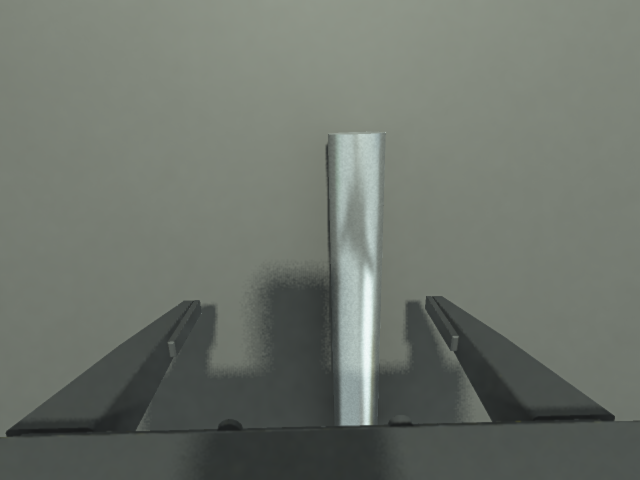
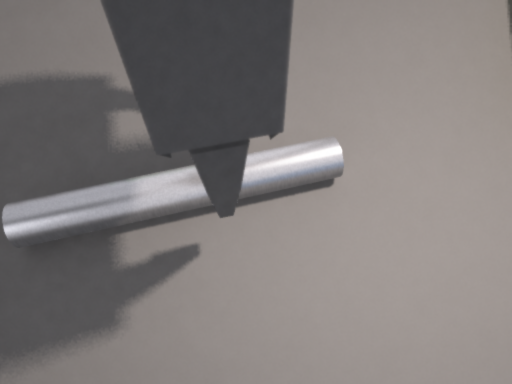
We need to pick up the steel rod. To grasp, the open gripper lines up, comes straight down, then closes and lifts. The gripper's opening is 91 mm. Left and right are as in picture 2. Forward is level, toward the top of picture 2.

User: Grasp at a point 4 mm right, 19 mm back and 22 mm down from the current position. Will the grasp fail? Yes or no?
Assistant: No
